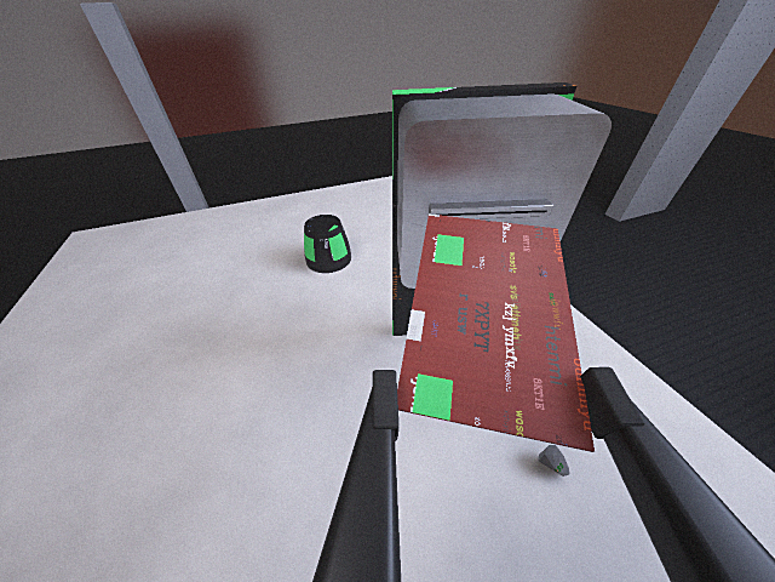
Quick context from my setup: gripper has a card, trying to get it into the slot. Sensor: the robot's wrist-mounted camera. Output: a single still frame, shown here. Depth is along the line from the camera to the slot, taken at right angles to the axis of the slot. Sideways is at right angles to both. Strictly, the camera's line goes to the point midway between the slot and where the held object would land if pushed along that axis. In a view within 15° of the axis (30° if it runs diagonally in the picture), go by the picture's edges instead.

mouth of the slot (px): [491, 213]
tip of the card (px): [490, 221]
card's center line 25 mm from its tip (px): [490, 264]
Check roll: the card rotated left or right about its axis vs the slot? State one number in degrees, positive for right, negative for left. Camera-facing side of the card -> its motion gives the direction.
+1
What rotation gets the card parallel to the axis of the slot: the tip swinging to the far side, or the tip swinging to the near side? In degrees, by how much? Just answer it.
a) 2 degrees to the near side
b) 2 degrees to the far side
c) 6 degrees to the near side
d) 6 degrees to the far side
b
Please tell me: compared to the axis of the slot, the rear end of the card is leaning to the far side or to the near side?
far side
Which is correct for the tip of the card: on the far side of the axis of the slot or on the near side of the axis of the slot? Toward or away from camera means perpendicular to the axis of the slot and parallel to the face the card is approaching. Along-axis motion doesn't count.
near side
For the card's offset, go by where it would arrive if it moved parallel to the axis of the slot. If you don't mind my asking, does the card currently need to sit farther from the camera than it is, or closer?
farther
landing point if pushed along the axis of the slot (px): [480, 203]
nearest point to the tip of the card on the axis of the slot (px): [502, 232]
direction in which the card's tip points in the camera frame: [0.21, -0.82, 0.53]
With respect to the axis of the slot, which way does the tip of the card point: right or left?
right
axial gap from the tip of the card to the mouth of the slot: 18 mm
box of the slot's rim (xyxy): [437, 210, 545, 216]
